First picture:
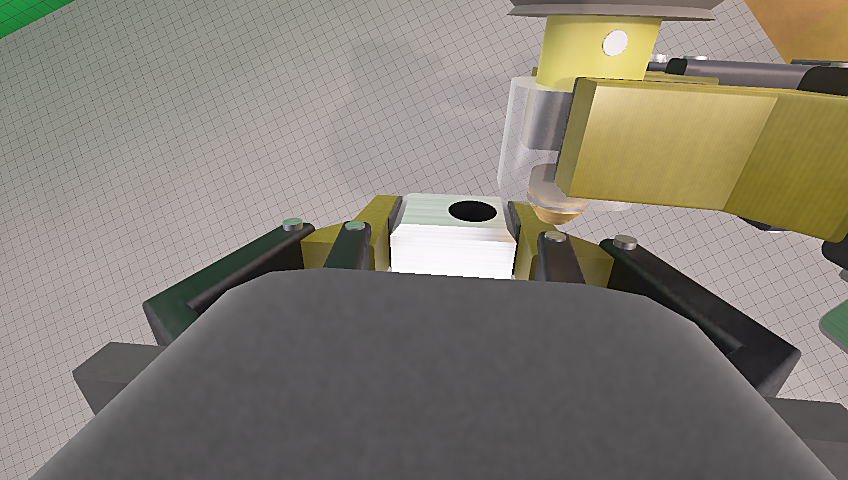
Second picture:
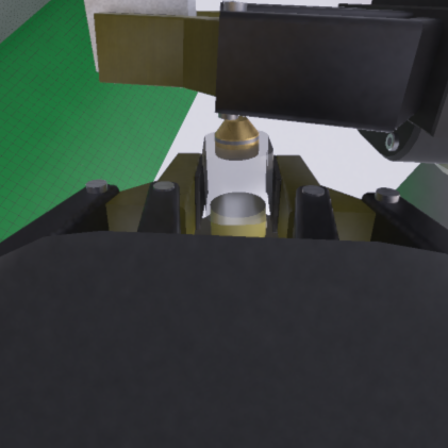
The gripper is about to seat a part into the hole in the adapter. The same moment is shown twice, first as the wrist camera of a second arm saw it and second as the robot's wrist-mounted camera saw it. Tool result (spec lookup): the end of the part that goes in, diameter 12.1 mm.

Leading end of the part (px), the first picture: [552, 217]
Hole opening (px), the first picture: [472, 210]
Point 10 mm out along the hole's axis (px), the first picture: [475, 177]
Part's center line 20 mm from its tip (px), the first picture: [577, 118]
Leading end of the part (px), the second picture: [236, 118]
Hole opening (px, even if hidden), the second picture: [152, 71]
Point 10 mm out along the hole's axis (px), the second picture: [156, 104]
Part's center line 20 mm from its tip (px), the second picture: [237, 186]
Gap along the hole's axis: 10.8 mm
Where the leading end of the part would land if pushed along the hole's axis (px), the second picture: [235, 77]
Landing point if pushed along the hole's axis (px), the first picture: [543, 260]

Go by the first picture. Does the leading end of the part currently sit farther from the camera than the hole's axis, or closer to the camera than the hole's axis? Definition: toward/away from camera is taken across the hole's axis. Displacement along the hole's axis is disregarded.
Closer

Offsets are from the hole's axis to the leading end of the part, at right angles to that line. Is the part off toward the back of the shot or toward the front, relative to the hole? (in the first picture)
Toward the front

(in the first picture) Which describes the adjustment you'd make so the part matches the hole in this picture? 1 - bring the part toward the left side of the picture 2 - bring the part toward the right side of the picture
1

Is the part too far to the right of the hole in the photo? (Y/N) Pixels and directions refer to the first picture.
Y

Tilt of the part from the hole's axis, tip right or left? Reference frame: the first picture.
Left

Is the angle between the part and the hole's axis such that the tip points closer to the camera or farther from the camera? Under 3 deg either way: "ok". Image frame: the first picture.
ok
